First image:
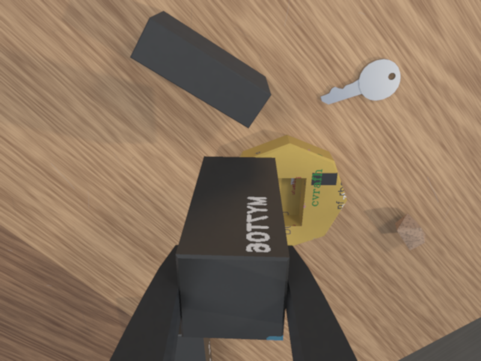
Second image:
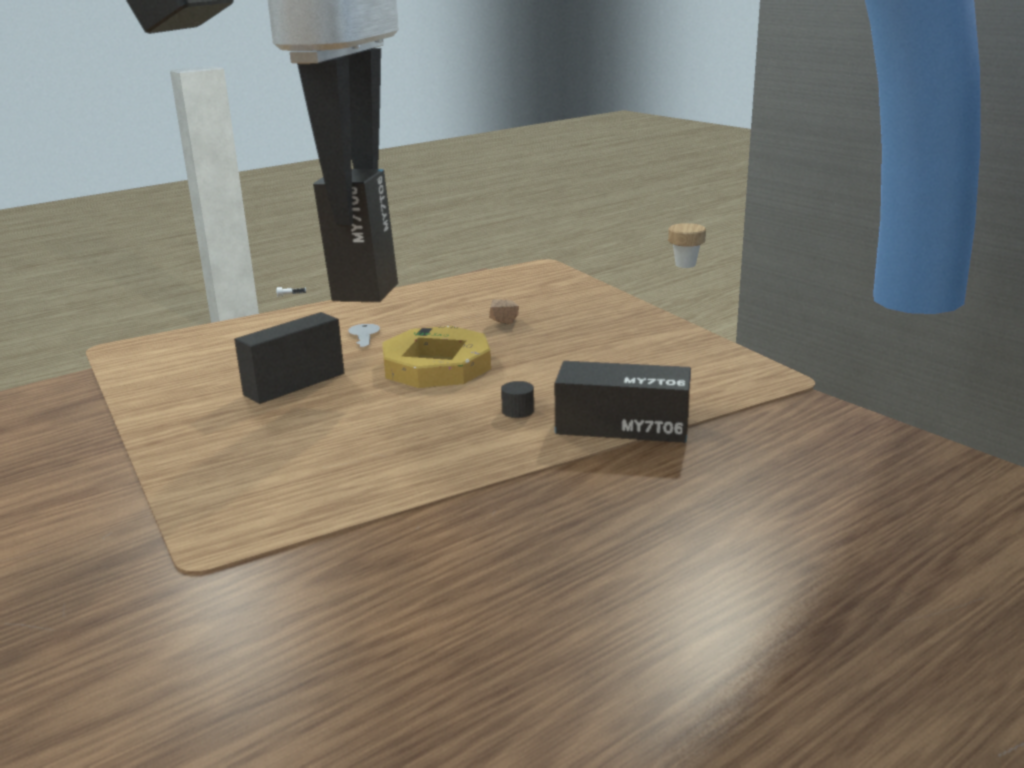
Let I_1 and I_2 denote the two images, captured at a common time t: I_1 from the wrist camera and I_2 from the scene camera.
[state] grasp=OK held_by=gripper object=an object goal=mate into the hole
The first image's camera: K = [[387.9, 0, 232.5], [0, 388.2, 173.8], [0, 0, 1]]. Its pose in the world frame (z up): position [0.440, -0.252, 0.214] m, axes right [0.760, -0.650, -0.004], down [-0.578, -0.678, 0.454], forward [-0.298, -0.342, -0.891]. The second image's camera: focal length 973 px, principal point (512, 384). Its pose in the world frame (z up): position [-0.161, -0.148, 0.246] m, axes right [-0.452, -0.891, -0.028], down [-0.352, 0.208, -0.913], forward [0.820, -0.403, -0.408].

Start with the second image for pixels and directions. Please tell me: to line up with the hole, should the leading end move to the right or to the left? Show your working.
Leading end at (365, 293), hole at (434, 348)
Gap along the axis ≈ 43.0 mm
Pushed straight in, it lands at (371, 358)
Its miss has a component of 63.4 px to the left
Scale that way ≈ 1.59 px/mm
Offset = 63.4 / 1.59 = 39.9 mm
So: Right
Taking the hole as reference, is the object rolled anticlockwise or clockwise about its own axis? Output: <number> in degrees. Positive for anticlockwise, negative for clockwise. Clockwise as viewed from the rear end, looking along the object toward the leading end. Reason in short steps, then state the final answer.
Across its leading end, its midline runs from (342, 292) to (388, 293)
Matched to the hole, that would run from (342, 292) to (388, 293)
So it's rolled about 0°
So: 0
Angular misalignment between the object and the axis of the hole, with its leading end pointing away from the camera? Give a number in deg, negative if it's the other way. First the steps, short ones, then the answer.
If it were straight, the object would be seen about 72° from end-on
It's seen about 70° from end-on
Its rear end leans 72 - 70 = 2° nearer to the camera, so its leading end points further from the camera
So: 2
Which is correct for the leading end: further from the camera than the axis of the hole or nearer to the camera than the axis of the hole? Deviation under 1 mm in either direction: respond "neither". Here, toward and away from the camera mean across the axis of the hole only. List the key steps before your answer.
The second image: leading end at (365, 293), hole at (434, 348)
The first image: leading end at (239, 187), hole at (276, 202)
Let g be the gap along the axis, d the offset away from the second image's camera, and s the offset to the right in the second image
s ≈ -40.0 mm
In the second image it looks 36.2 mm out along the axis: 0.93 g + 0.37 d + 0.01 s = 36.2
In the first image it looks -15.4 mm across the axis (right is positive): 0.99 d + 0.16 s = -15.4
Solving: g = 43.0 mm, d = -9.1 mm
So: Nearer
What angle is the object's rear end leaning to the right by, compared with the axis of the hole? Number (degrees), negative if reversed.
-2
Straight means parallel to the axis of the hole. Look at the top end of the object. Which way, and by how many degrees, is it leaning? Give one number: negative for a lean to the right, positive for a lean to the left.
+2°
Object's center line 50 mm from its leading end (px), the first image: (235, 254)
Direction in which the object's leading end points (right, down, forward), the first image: [0.04, -0.42, 0.90]
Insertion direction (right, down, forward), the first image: [0.00, -0.45, 0.89]
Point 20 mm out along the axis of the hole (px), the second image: (432, 319)
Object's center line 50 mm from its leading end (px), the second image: (354, 213)
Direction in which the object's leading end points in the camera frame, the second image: [0.07, 0.90, 0.43]
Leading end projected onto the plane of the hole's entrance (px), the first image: (238, 150)
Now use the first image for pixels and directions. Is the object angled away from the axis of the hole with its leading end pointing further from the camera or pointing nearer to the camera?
Further
